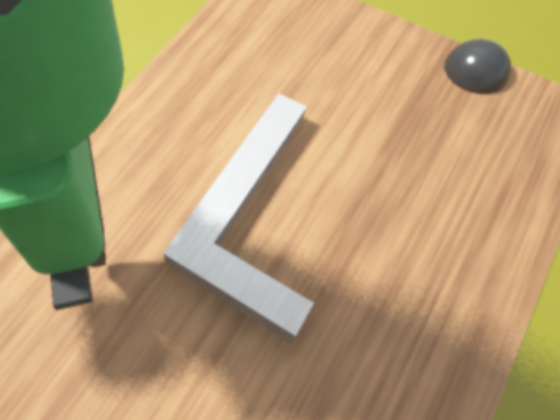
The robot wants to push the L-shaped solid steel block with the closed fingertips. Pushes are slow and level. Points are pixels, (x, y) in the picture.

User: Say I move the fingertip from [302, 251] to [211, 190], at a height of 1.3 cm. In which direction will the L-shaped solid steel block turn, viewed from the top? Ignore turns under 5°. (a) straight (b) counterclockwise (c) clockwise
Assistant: a
